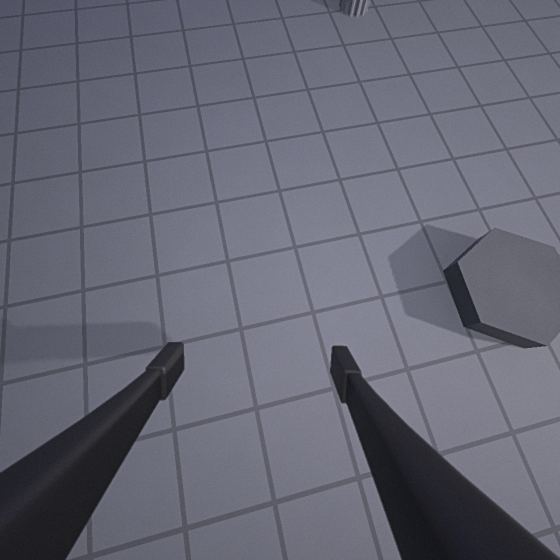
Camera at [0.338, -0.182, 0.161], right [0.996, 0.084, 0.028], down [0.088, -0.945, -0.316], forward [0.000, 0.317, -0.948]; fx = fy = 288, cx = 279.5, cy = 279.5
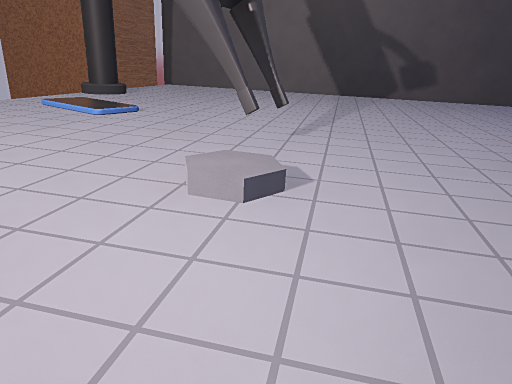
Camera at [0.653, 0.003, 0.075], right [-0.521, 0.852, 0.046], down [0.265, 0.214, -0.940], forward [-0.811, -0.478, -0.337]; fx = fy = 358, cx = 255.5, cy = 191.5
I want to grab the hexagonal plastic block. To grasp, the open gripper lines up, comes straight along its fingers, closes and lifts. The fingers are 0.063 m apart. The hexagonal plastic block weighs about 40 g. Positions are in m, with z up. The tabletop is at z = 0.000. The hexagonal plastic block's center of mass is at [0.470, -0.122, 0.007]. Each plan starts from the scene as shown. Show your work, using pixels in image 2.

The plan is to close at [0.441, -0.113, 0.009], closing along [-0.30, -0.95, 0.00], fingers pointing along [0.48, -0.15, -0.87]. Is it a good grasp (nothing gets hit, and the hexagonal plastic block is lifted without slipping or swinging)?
Open fingertips: [239, 154] and [301, 174]
Their height above the table: 0.009 m
Way in: clear.
The fingers overlap it by 0.006 m from their tips.
They meet a corner or a slope.
That's too steep for friction to hold.
Answer: No

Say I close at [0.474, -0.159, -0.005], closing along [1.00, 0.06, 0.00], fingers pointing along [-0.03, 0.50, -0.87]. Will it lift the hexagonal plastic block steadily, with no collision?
Open fingertips: [154, 194] and [212, 171]
Their height above the table: -0.005 m
Way in: a finger hits the table at [202, 162].
Answer: No
